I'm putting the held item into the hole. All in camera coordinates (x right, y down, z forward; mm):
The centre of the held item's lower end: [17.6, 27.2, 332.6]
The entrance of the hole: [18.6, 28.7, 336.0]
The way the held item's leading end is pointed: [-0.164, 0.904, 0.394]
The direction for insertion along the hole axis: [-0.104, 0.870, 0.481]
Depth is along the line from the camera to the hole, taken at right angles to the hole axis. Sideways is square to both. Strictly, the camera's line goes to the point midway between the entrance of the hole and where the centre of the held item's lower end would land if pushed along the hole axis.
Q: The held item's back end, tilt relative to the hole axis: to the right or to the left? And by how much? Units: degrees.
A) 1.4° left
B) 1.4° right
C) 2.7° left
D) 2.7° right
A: D
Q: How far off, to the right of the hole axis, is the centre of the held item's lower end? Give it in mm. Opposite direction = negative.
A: -1
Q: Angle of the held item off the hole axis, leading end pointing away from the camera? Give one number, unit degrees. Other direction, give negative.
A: -5.7
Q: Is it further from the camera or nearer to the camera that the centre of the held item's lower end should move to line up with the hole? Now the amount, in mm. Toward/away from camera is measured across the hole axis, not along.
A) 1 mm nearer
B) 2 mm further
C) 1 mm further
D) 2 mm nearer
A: B
